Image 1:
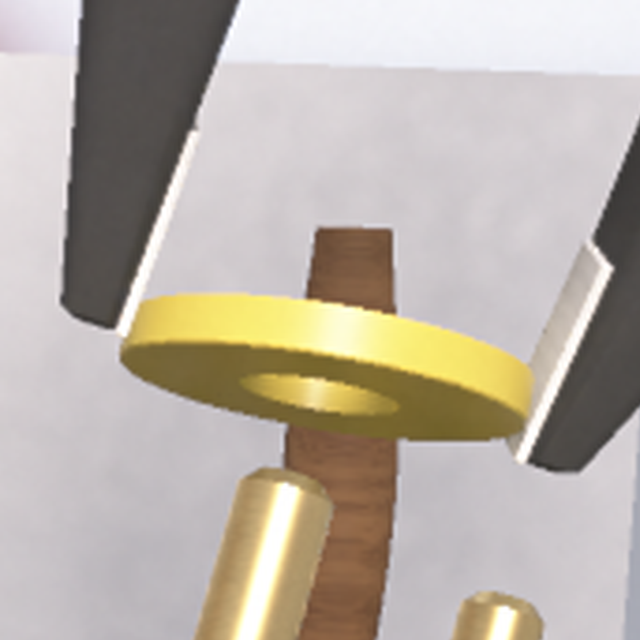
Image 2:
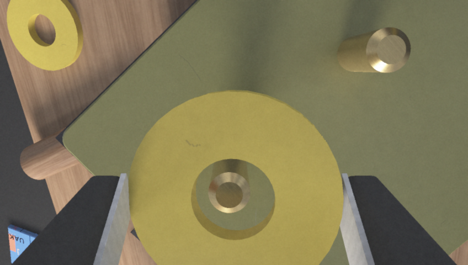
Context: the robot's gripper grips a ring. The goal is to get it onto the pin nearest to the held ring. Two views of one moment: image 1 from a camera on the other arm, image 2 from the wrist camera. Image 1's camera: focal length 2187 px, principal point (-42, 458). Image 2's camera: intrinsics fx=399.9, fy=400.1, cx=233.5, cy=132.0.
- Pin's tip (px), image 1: (290, 476)
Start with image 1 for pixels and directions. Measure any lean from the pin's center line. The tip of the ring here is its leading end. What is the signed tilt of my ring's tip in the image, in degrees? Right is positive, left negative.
6°
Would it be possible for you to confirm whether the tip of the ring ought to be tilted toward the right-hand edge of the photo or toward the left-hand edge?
It ought to be tilted toward the left-hand edge.
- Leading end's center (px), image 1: (319, 395)
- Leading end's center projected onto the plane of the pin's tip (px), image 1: (293, 484)
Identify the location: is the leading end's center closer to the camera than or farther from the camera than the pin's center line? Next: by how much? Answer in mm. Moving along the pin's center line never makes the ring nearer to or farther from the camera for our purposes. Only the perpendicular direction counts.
4.4 mm farther
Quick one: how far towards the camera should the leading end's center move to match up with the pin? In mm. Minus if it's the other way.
4.4
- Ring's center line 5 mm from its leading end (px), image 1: (326, 352)
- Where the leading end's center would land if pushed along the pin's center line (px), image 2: (235, 179)
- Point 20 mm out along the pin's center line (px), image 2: (228, 225)
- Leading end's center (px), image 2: (235, 192)
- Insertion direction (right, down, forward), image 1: [-0.29, 0.95, -0.14]
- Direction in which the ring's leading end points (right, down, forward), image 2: [0.10, -0.17, 0.98]
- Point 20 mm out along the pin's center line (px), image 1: (338, 308)
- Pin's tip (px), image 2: (229, 195)
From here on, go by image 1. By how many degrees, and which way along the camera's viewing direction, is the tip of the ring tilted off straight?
2° away from the camera
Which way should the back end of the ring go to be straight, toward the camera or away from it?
Away from the camera, by 2°.
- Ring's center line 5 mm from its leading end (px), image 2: (232, 199)
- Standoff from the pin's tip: 10.8 mm
